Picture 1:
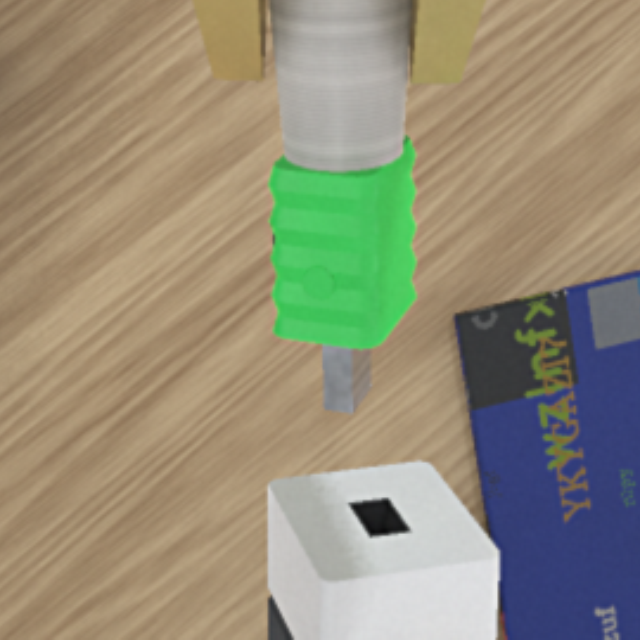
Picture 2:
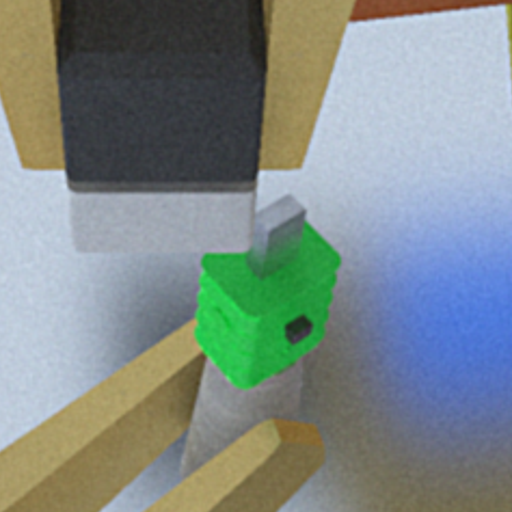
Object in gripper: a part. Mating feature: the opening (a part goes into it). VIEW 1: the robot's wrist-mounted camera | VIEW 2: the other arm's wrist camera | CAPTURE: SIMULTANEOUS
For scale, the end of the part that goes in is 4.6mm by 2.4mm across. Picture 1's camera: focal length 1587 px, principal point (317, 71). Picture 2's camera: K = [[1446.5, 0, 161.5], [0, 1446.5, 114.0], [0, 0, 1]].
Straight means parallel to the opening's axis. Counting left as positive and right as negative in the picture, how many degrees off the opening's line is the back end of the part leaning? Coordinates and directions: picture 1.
2°
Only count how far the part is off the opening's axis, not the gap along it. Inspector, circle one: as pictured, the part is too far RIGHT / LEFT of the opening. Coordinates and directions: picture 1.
Left
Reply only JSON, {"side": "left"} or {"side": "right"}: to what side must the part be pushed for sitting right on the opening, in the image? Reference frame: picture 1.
{"side": "right"}
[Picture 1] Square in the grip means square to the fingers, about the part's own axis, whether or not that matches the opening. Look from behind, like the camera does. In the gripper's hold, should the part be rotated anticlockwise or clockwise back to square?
It should be rotated anticlockwise by 20 degrees.
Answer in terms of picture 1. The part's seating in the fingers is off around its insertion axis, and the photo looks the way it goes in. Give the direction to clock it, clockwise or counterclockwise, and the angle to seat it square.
counterclockwise, 20°
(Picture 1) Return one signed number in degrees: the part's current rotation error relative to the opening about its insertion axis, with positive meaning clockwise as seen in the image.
37
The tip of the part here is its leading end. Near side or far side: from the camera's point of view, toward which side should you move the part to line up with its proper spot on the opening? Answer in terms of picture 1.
Near side
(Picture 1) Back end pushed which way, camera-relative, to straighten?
Away from the camera.
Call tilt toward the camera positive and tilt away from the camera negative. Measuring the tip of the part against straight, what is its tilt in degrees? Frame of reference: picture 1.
-3°
